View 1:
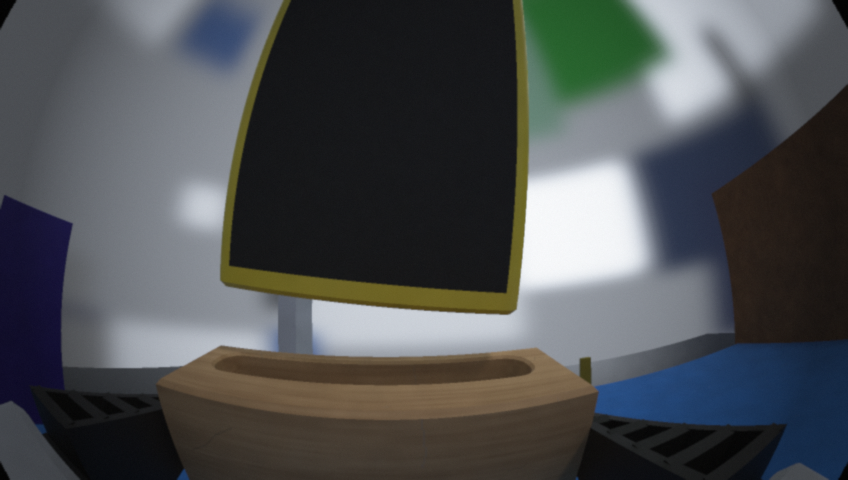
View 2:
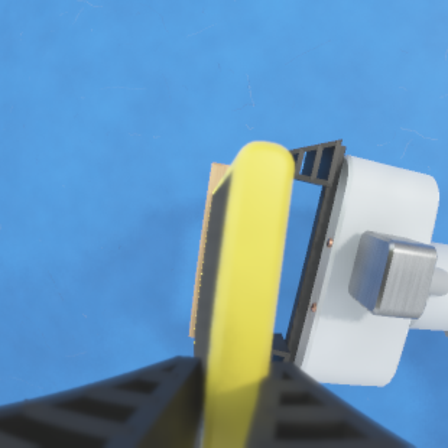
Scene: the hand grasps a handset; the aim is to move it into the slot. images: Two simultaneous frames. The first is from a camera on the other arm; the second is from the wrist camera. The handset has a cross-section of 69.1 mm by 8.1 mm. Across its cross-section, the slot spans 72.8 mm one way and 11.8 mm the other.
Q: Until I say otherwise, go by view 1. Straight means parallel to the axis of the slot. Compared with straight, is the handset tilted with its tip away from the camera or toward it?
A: It's tilted with its tip away from the camera.

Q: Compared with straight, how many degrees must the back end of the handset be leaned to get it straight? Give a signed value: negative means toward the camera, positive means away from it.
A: +2°

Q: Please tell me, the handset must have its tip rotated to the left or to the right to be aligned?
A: To the right.

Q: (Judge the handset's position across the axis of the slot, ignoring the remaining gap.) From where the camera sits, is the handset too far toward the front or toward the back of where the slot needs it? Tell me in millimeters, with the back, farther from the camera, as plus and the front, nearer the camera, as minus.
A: +4.0 mm

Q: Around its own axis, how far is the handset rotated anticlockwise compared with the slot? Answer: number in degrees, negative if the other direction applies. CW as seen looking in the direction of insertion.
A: 0

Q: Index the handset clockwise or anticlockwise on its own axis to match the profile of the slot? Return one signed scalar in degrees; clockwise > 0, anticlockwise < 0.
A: 0

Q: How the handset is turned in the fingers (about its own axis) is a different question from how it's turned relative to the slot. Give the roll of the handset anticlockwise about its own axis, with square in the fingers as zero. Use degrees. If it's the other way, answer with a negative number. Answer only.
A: -8
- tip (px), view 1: (361, 302)
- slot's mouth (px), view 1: (365, 371)
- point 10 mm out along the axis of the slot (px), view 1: (363, 327)
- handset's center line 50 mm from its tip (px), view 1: (386, 85)
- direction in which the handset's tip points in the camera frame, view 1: [-0.09, 1.00, 0.00]
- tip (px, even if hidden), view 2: (211, 264)
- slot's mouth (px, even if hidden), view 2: (220, 257)
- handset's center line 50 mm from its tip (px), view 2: (215, 284)
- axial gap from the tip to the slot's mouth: 14.5 mm
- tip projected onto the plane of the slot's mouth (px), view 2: (212, 258)
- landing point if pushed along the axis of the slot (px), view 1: (363, 364)
